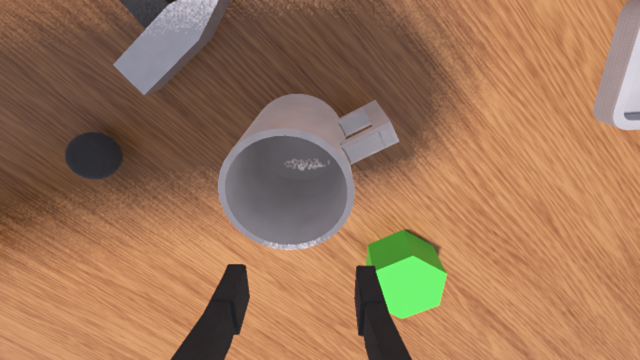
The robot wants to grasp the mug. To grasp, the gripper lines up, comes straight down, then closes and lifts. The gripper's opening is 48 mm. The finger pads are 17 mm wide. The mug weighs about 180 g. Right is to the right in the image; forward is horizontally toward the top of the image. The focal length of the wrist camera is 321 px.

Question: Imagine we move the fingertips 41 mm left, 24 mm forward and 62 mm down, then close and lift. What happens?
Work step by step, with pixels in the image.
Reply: Open fingertips: (198, 175) and (279, 176)
Their height above the table: 58 mm
Way in: clear.
The fingers overlap it by 29 mm from their tips.
Width at the pads: 5 mm
Once gripped, the pads press on it about 5° from head-on.
Weight: about 180 g
Center of mass: (303, 154), 38 mm horizontally from the middle of where it's gripped
The pads can hold that.
Answer: It's held firmly, and lifts cleanly.
